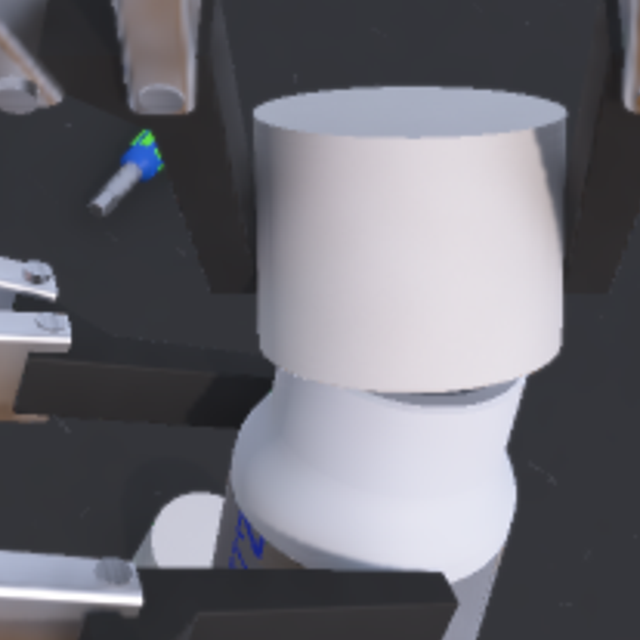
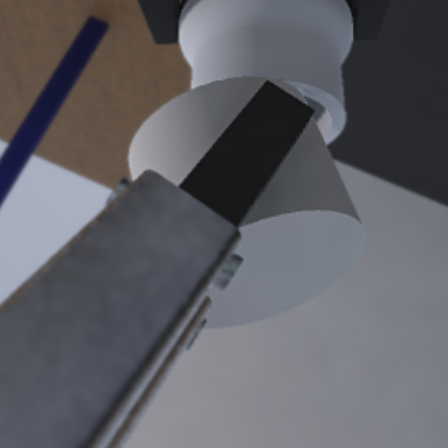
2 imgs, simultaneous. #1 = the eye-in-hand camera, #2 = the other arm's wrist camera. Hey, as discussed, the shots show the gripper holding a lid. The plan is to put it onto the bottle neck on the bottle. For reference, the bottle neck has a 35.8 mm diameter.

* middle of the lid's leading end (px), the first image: (409, 339)
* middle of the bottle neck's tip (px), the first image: (409, 334)
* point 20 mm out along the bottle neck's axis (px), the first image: (438, 214)
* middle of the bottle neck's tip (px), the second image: (267, 125)
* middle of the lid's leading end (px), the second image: (221, 139)
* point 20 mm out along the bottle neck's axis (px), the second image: (269, 209)
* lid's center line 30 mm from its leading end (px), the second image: (263, 266)
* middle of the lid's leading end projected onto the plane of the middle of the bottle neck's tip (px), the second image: (222, 113)
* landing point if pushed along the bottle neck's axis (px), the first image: (400, 377)
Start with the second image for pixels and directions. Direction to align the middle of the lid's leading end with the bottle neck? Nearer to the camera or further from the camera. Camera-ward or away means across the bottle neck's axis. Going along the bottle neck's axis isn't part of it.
further
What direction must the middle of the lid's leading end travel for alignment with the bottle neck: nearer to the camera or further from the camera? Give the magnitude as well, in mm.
further, 4.9 mm
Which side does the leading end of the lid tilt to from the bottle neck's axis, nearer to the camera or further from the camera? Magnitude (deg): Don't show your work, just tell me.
further, 7 degrees
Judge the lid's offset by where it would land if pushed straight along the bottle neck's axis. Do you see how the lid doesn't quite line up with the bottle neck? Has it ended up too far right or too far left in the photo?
It's ended up too far left.
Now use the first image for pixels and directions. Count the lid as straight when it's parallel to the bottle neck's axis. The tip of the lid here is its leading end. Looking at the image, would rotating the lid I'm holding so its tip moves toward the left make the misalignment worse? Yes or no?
No
